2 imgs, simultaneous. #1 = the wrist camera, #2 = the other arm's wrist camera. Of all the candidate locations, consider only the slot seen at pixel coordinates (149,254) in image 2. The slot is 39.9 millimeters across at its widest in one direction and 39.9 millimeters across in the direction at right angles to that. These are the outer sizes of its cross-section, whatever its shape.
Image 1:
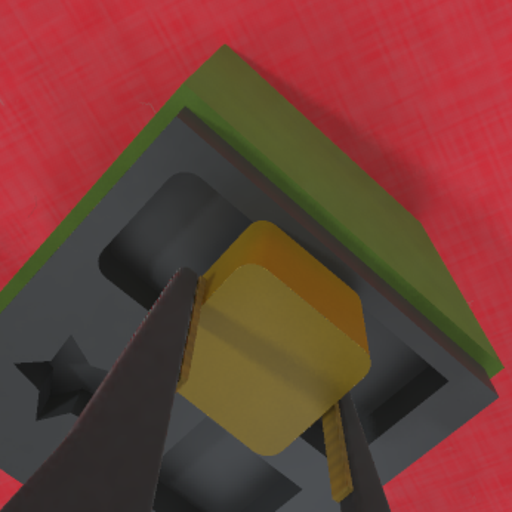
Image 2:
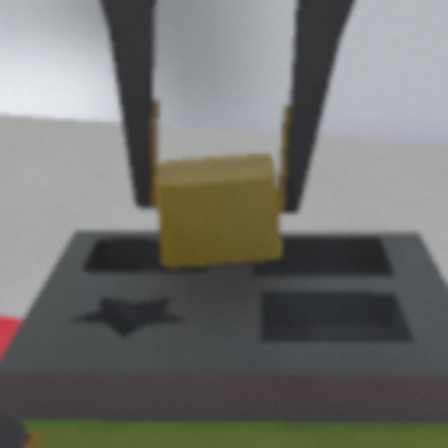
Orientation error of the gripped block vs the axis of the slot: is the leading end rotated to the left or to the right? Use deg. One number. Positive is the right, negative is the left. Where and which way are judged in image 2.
4
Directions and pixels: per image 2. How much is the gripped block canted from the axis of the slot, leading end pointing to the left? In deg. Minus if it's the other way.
-4
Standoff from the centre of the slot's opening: 1.5 mm
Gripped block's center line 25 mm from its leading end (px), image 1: (260, 361)
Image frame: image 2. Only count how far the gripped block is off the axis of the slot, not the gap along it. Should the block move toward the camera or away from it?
toward
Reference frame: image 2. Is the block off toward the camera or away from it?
away
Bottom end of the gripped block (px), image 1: (268, 305)
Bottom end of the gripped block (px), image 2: (221, 246)
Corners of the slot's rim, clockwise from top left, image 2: (97, 237), (213, 237), (208, 274), (79, 273)
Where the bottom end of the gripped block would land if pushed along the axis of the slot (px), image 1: (269, 302)
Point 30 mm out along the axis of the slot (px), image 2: (147, 164)
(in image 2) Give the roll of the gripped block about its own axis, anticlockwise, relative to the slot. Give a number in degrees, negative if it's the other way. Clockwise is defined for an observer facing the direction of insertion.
2
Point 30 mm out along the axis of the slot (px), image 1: (170, 328)
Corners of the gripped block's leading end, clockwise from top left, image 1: (261, 212), (369, 303), (276, 391), (172, 308)
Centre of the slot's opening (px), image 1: (192, 262)
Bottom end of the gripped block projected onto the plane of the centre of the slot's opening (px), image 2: (221, 250)
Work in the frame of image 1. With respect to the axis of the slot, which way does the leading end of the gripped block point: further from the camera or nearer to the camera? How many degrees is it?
Further, 2 degrees
